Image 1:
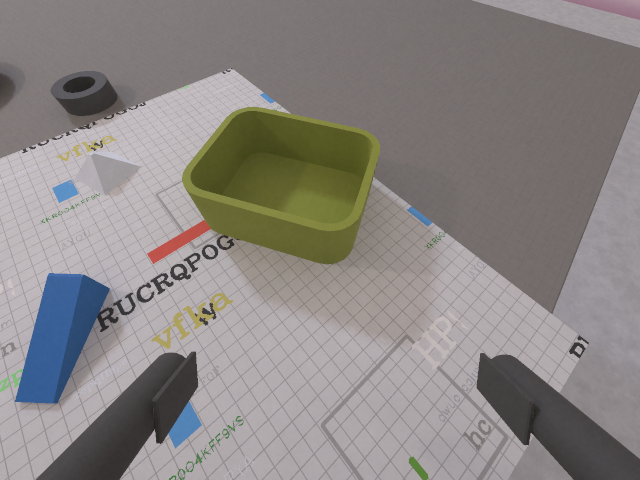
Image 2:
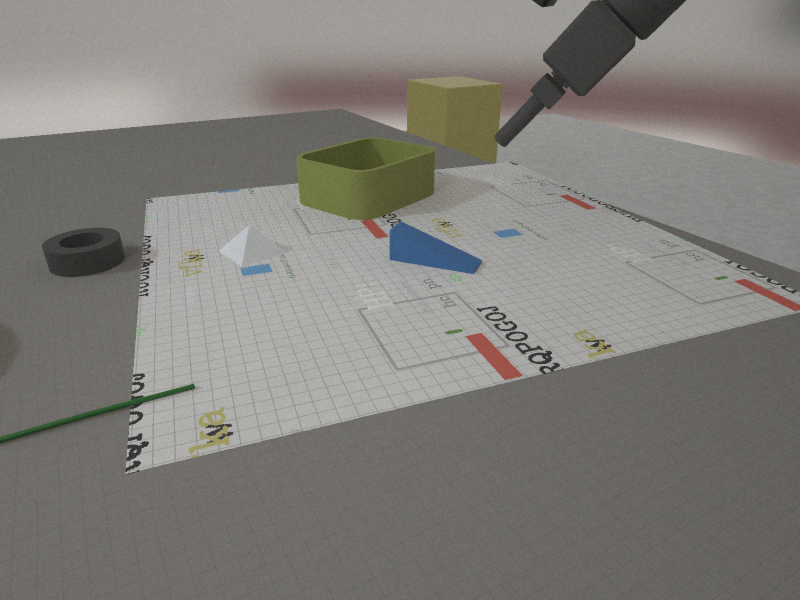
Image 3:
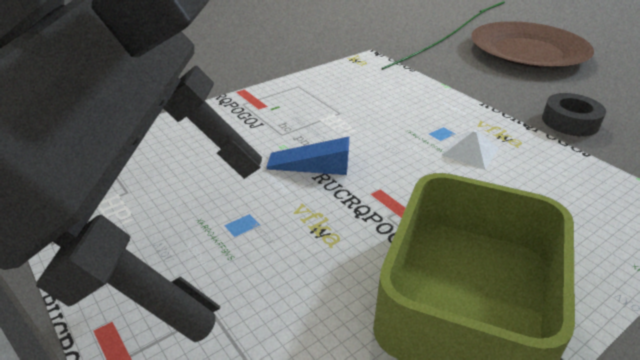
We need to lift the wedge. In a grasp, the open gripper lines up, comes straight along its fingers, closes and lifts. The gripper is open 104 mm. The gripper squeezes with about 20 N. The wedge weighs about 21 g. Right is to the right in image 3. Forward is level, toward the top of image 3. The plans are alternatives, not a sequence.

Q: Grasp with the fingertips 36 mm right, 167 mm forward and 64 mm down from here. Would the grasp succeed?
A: Yes.

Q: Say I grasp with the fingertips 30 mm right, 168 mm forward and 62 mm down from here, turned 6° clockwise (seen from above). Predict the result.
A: It's held firmly, and lifts cleanly.

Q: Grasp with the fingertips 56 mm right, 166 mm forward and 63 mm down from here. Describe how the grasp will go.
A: It's held firmly, and lifts cleanly.
